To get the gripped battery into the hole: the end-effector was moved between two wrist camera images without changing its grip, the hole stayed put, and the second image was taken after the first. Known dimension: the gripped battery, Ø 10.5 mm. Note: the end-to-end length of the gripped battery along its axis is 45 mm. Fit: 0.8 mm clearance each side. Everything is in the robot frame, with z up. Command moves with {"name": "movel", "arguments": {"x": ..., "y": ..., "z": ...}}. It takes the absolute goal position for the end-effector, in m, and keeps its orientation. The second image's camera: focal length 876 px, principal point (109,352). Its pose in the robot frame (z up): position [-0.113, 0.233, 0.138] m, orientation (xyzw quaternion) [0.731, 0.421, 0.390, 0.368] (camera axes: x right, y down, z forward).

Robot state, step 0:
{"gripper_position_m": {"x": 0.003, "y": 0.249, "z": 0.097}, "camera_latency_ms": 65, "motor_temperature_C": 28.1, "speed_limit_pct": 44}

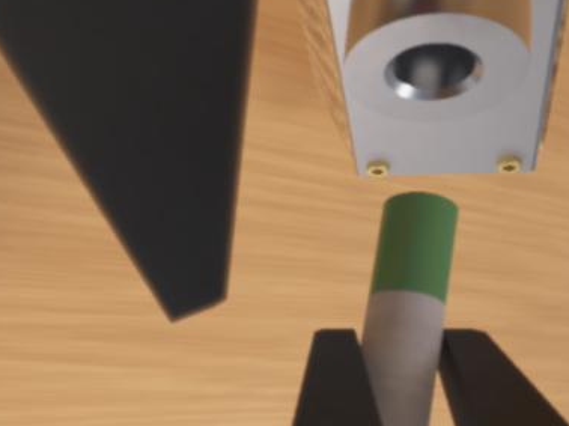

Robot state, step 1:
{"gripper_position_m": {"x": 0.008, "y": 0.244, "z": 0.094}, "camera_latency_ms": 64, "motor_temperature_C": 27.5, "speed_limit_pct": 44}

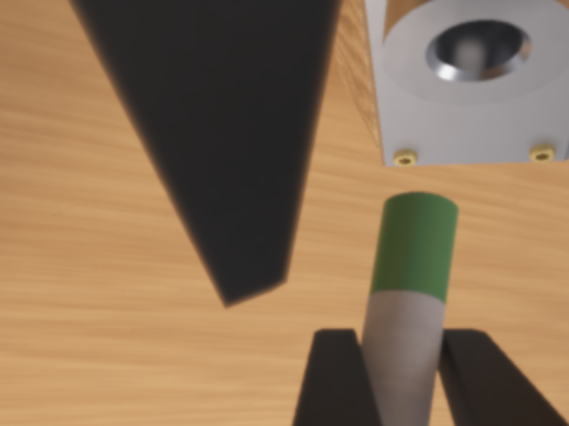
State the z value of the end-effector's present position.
0.094
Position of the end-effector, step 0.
{"x": 0.003, "y": 0.249, "z": 0.097}
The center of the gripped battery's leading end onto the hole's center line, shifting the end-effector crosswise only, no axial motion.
{"name": "movel", "arguments": {"x": 0.006, "y": 0.250, "z": 0.097}}
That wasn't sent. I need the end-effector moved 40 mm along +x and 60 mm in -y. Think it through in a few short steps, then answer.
Now at {"x": 0.008, "y": 0.244, "z": 0.094}
Move by {"x": 0.040, "y": -0.060, "z": 0.000}
x: 0.008 + 0.040 = 0.048
y: 0.244 - 0.060 = 0.184
z: 0.094 + 0.000 = 0.094
Answer: {"name": "movel", "arguments": {"x": 0.048, "y": 0.184, "z": 0.094}}
